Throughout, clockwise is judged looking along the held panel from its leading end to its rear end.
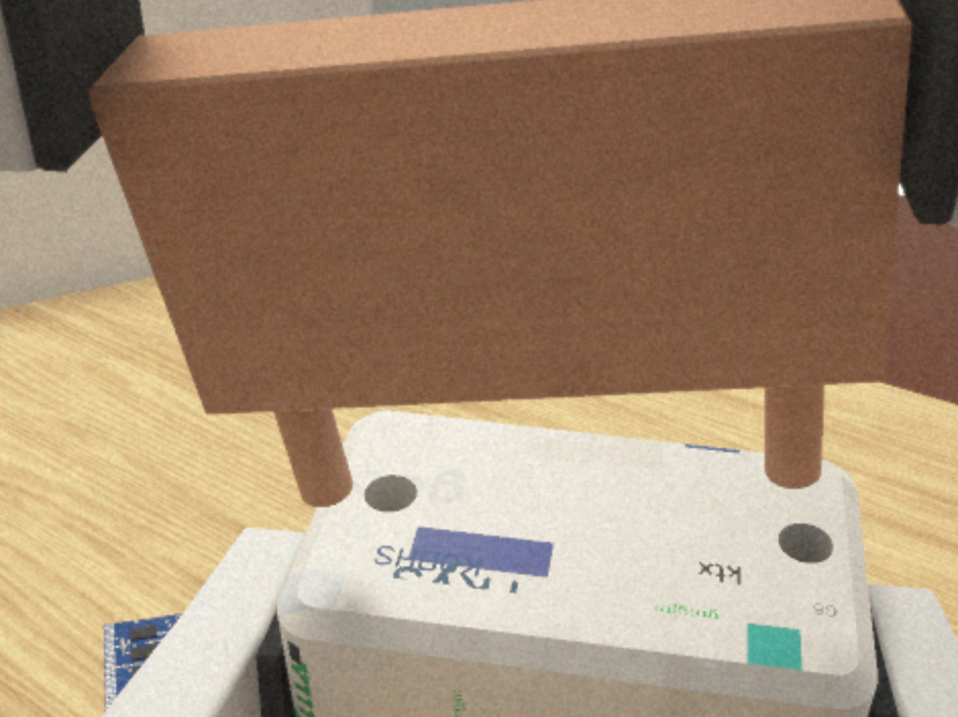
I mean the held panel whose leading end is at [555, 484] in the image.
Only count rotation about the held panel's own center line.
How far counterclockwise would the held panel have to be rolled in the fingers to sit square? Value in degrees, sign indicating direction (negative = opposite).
0.0
